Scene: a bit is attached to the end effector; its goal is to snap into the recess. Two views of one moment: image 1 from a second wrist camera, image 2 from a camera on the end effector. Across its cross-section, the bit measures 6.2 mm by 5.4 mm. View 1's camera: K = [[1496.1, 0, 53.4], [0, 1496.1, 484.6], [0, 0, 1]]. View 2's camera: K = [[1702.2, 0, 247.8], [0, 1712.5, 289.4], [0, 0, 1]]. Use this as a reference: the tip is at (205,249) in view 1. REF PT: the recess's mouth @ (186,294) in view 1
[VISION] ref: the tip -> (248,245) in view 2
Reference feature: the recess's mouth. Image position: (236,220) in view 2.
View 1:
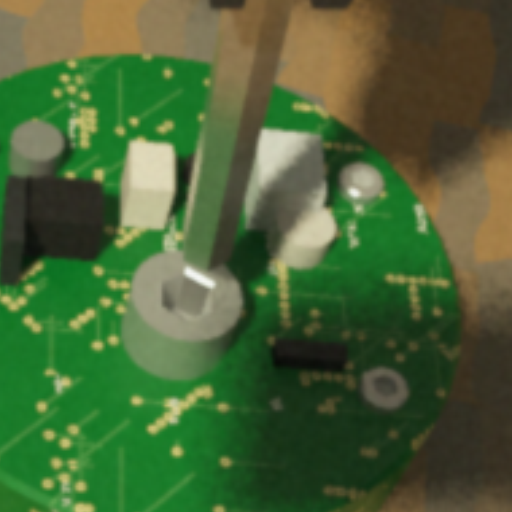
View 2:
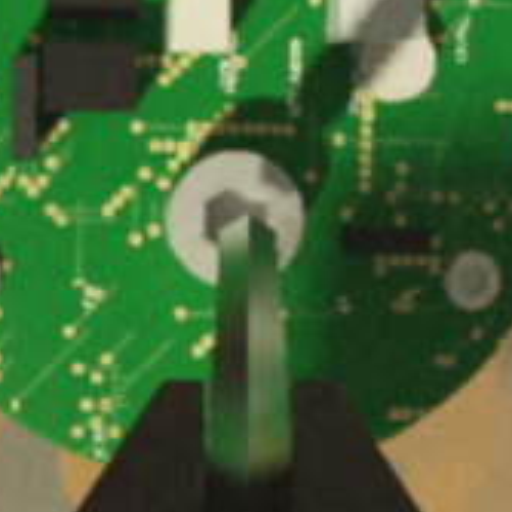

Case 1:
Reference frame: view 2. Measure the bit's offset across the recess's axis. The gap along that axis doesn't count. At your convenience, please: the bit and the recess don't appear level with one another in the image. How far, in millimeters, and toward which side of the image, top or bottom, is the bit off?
Toward the bottom, 2 mm

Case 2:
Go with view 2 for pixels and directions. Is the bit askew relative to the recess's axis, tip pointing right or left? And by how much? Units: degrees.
6° right

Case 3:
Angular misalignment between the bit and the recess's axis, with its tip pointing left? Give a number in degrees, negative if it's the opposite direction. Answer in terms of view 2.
-6

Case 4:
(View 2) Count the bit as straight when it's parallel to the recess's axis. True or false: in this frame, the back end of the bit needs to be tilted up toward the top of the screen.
True

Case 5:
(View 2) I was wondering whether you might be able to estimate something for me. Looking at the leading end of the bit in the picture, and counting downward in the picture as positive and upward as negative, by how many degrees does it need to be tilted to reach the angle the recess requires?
+12°
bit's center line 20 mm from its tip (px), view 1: (224,158)
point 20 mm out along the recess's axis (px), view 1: (221,185)
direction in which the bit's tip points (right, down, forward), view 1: [0.00, 0.31, 0.95]
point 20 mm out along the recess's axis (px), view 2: (260,232)
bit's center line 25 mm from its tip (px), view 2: (248,329)
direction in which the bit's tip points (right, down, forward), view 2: [0.00, -0.29, 0.96]
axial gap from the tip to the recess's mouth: 11 mm
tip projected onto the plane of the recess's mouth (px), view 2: (235,238)
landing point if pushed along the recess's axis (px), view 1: (187,306)

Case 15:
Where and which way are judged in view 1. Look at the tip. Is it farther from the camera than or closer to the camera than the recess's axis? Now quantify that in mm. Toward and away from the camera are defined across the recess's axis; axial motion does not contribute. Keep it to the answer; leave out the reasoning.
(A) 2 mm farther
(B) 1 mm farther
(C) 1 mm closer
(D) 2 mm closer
D

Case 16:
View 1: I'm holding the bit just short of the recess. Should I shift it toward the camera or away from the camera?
I should shift it away from the camera.
